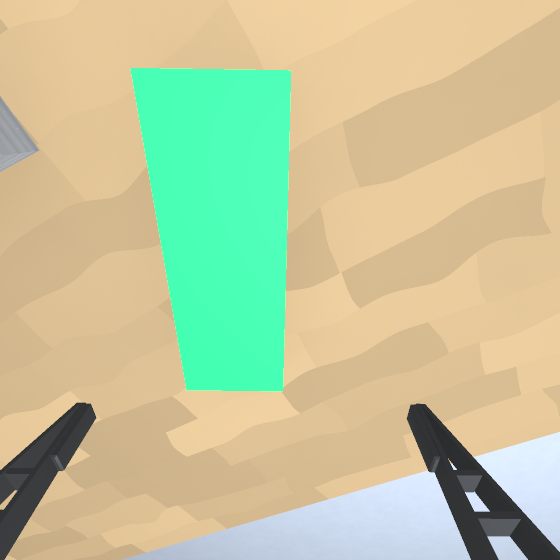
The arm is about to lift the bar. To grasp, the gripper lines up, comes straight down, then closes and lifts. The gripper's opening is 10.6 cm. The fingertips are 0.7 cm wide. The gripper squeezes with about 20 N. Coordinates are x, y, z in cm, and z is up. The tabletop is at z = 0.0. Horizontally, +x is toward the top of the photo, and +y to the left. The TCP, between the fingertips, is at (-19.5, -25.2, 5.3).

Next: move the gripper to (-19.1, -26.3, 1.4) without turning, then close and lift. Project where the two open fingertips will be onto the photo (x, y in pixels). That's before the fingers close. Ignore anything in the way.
(162, 330) and (403, 331)

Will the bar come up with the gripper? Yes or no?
Yes

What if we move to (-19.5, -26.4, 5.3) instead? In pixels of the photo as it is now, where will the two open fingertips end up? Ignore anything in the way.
(130, 410) and (444, 411)

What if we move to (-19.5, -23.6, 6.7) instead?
(17, 448) and (372, 449)

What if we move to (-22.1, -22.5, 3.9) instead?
(64, 425) and (320, 426)

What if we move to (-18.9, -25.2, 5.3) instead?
(89, 396) and (411, 397)
